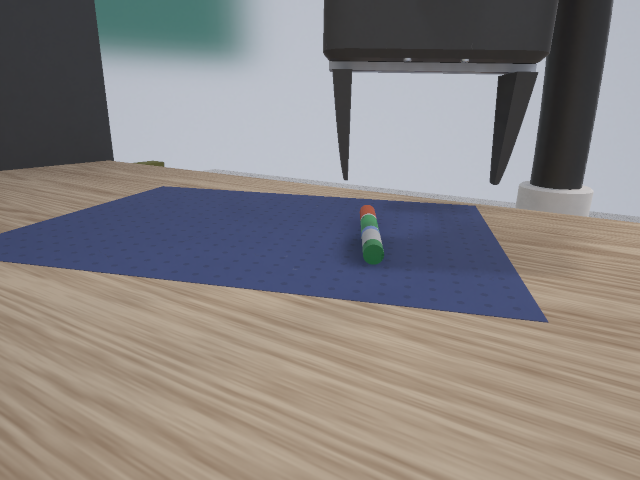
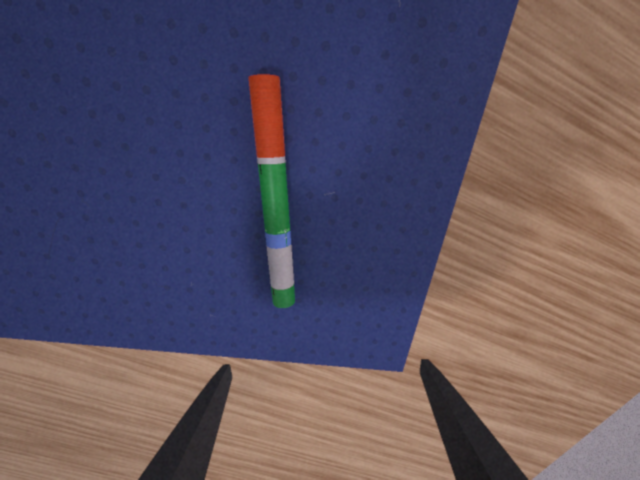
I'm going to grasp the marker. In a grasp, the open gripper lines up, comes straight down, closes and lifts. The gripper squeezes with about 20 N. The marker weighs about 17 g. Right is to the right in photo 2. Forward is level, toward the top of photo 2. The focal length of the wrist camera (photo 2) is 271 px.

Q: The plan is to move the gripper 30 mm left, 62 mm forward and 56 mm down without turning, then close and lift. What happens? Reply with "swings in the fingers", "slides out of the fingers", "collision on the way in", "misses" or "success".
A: success

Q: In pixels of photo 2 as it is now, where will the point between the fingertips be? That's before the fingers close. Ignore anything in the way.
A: (276, 223)

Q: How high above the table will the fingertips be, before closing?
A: 9 mm

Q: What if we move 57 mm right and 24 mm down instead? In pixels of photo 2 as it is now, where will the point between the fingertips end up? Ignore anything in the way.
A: (418, 335)

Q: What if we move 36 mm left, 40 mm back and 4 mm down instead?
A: (263, 413)

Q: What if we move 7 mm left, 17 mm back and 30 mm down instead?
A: (313, 350)

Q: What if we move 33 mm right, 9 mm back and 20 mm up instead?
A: (396, 416)

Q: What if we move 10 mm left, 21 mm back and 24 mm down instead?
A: (309, 362)

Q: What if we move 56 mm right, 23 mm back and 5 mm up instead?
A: (428, 406)

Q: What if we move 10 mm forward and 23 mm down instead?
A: (325, 323)

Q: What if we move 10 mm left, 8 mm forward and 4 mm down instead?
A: (306, 349)
